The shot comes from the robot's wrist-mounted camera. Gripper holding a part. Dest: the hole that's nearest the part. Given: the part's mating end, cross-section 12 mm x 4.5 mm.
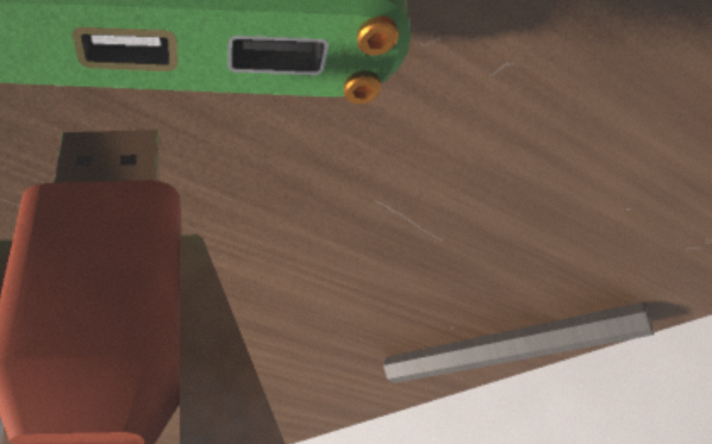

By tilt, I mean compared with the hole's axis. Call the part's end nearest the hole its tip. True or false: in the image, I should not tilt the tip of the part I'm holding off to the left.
True
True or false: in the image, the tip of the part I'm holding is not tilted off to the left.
False
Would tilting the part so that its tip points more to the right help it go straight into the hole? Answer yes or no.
yes
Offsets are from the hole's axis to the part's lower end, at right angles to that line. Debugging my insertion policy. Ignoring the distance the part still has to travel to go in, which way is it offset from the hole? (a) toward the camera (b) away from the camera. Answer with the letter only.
a
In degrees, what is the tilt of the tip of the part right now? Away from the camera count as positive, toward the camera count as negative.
+9°
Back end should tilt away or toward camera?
away
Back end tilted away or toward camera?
toward
